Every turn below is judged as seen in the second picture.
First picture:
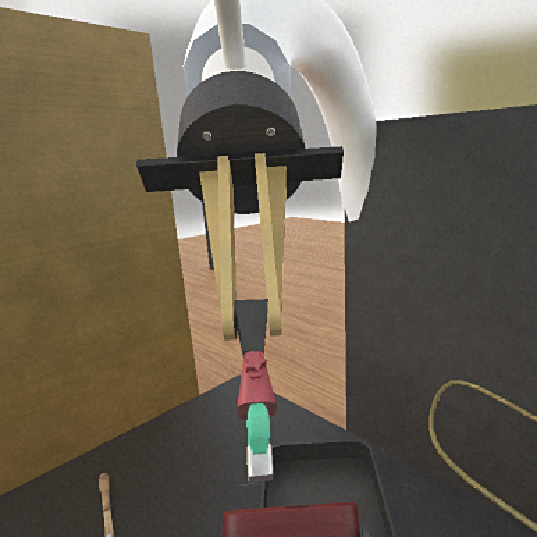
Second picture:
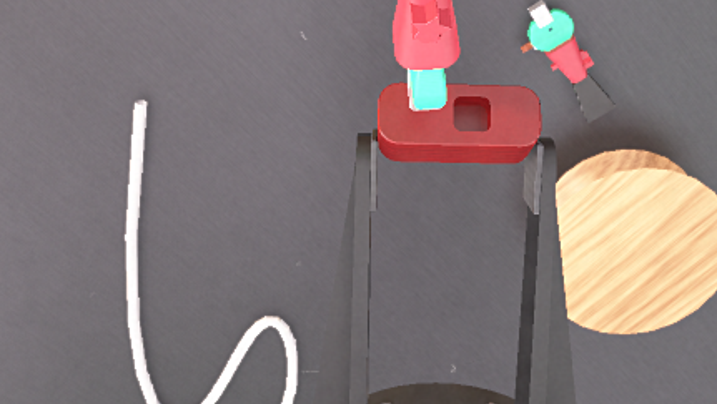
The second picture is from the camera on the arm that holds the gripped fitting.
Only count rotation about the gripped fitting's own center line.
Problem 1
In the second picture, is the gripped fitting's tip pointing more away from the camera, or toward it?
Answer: Away
